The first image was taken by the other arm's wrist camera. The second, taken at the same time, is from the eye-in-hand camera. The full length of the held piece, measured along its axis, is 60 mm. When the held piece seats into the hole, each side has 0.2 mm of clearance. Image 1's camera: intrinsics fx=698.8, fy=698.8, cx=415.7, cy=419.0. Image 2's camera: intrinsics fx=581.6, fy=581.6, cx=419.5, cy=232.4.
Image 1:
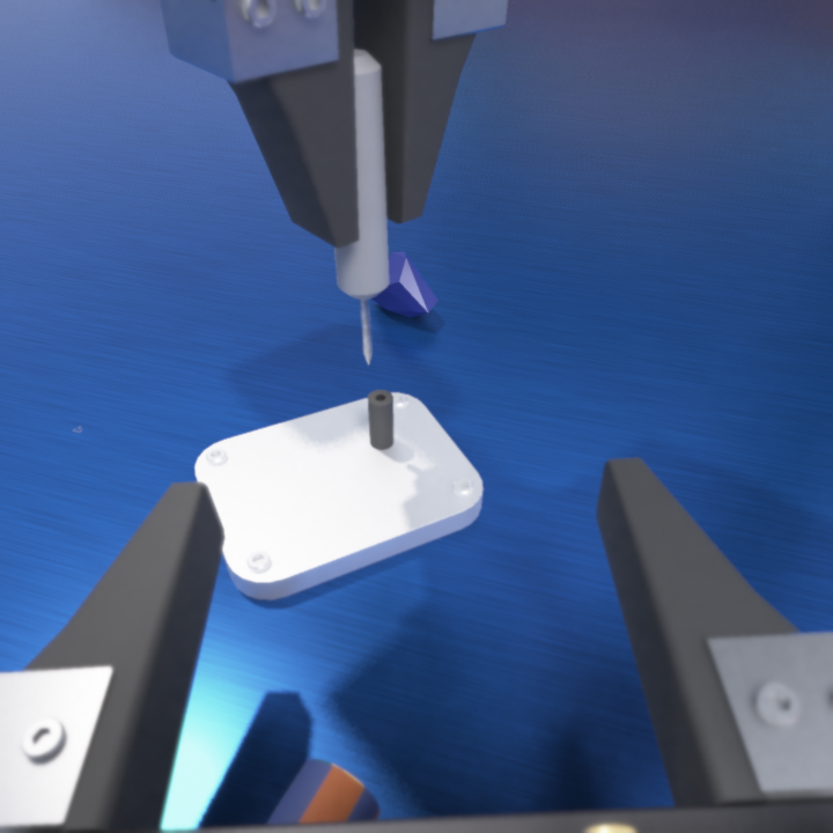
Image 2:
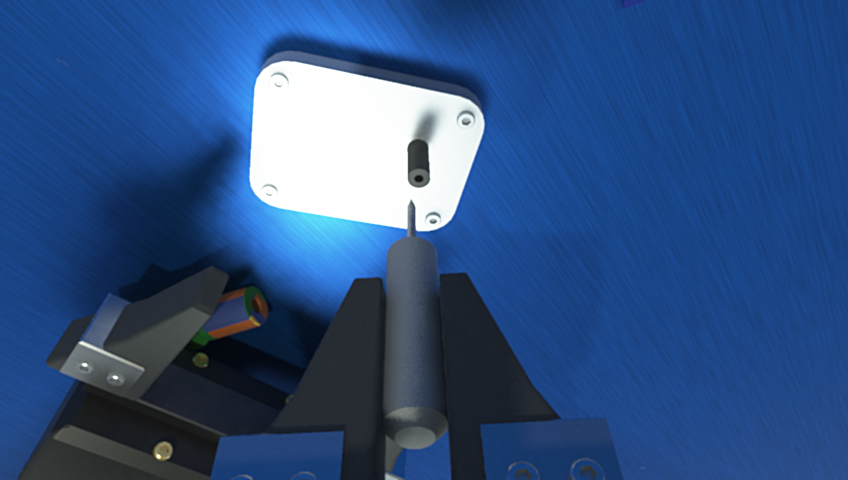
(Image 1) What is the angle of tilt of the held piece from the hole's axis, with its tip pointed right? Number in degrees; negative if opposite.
1
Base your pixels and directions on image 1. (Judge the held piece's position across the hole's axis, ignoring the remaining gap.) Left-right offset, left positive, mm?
2.3 mm
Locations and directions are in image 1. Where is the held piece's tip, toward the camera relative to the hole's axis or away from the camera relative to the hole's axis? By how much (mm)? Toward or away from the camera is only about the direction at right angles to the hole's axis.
toward, 0.2 mm
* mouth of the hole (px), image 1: (380, 397)
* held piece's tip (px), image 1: (368, 364)
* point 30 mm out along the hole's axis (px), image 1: (376, 276)
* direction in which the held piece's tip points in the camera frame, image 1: [0.01, 0.78, 0.63]
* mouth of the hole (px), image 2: (418, 178)
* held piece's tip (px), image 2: (411, 198)
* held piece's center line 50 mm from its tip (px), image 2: (414, 383)
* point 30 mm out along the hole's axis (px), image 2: (422, 266)
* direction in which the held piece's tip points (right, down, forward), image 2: [-0.02, -0.64, 0.77]
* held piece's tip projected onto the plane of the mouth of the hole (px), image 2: (410, 174)
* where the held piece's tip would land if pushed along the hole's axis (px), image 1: (370, 398)
